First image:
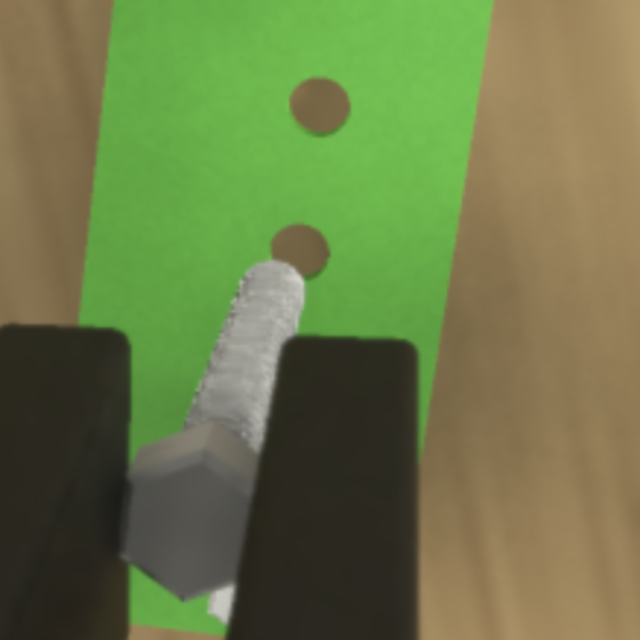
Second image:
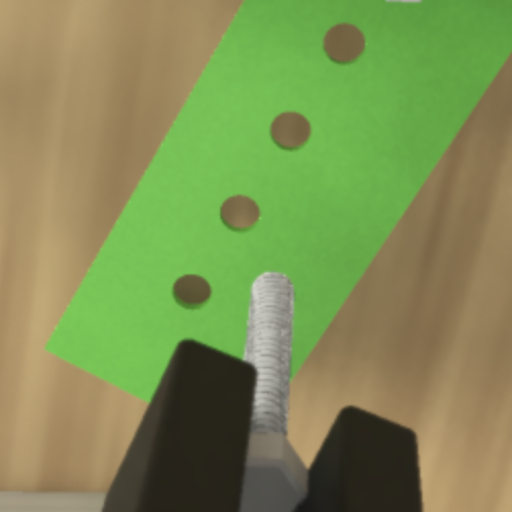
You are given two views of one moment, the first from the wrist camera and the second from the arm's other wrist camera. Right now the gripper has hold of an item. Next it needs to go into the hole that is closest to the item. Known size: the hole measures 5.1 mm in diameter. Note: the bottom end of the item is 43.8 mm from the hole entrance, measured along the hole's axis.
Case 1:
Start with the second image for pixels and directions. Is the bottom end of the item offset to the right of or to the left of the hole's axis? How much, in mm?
0.3 mm right

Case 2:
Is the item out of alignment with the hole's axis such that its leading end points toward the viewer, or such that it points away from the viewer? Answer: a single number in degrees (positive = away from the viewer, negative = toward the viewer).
-2

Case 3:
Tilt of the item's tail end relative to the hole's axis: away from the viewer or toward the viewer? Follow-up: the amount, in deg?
2 degrees away

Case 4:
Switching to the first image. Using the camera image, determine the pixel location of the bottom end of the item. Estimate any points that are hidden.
[272, 290]

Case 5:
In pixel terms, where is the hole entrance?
[319, 107]

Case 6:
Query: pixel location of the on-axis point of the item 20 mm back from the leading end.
[227, 423]

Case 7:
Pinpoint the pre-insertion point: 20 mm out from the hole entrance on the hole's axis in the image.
[304, 179]

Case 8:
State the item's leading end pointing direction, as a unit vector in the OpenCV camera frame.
[0.04, -0.20, 0.98]

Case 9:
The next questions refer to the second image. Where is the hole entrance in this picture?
[290, 131]

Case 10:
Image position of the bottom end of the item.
[273, 289]

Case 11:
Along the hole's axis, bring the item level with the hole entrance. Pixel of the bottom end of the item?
[292, 136]

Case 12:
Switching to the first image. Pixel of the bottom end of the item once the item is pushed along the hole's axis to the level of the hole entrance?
[313, 101]
